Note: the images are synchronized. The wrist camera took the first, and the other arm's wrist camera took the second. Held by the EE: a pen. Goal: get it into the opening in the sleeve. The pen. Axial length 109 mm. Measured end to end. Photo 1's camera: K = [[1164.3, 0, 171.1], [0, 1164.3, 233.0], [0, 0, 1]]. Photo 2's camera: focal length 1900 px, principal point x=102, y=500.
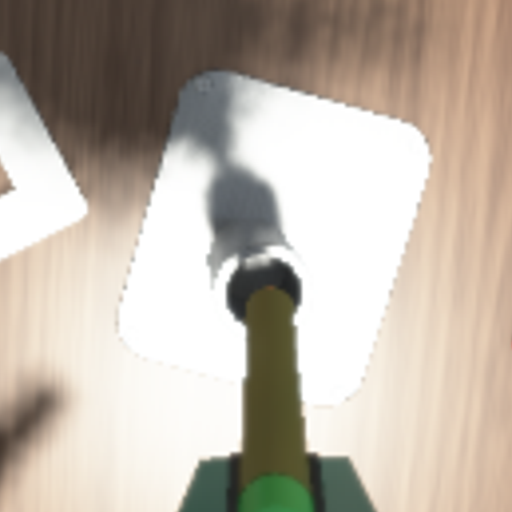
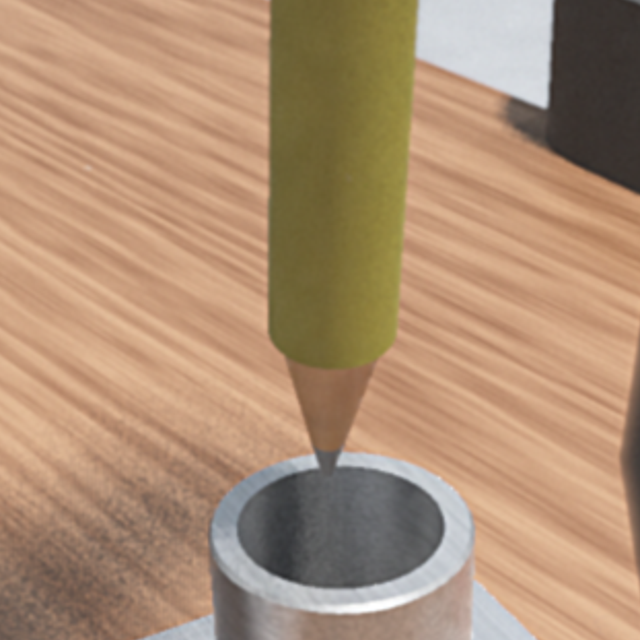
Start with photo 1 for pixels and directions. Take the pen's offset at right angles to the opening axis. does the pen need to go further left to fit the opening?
yes

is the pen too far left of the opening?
no

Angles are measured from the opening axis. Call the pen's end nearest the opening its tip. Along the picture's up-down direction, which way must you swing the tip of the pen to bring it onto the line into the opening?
Downward

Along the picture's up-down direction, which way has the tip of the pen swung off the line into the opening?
Upward

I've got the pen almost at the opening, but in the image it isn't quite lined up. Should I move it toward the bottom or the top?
bottom

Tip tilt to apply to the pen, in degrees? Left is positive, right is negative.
+4°
